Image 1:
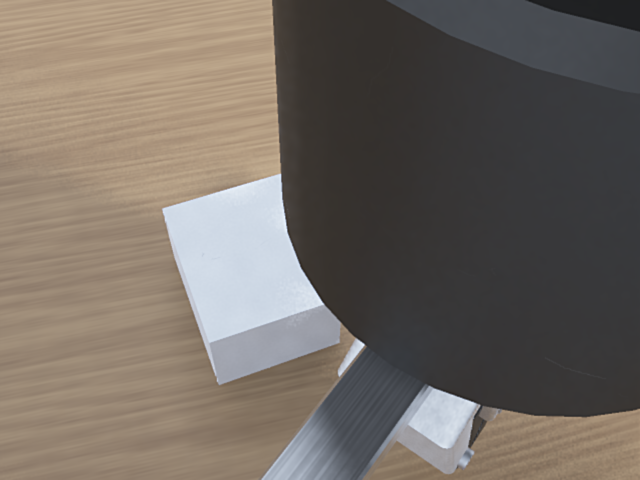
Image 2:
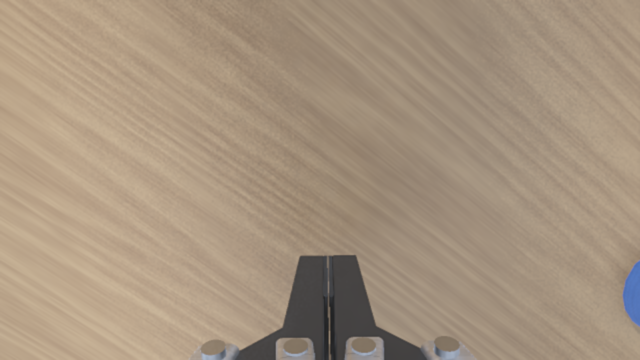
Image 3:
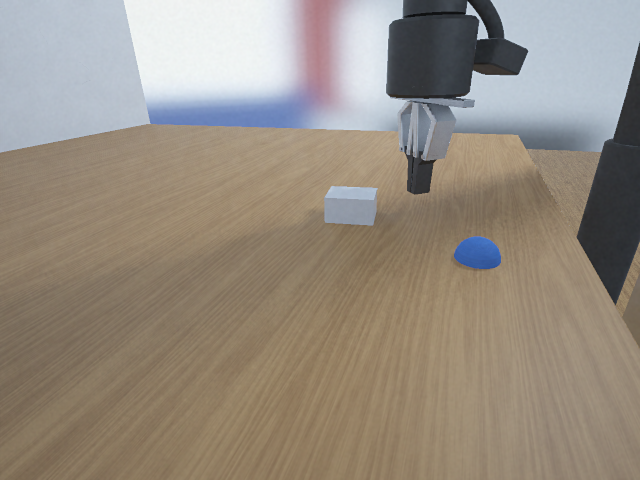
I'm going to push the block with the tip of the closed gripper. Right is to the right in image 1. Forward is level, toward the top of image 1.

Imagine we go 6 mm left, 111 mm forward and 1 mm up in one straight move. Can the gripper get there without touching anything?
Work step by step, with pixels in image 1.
Path of the gripper's tip: (440, 426) to (395, 118)
Height above the table: 21 mm to 23 mm
Nothing is in the way.
Answer: Yes
